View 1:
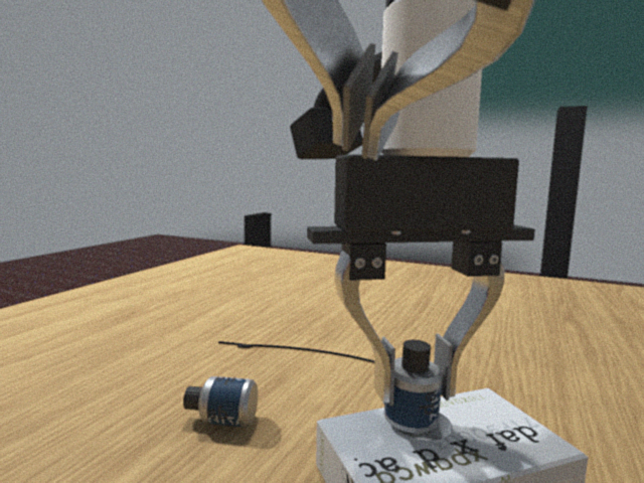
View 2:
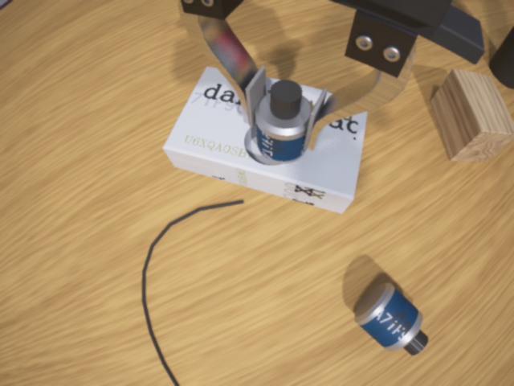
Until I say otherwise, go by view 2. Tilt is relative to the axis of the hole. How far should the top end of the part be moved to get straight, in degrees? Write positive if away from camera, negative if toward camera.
-2°
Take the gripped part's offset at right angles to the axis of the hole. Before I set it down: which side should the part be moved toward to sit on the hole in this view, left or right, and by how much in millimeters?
Left, 5.8 millimeters
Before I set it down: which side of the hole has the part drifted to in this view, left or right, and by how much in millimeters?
Right, 5.8 millimeters
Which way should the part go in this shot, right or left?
It should go left.
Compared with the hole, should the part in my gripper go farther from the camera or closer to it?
It should go farther from the camera.
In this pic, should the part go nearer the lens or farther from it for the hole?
Farther
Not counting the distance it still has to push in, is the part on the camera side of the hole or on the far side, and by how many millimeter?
On the camera side, 2.5 mm.
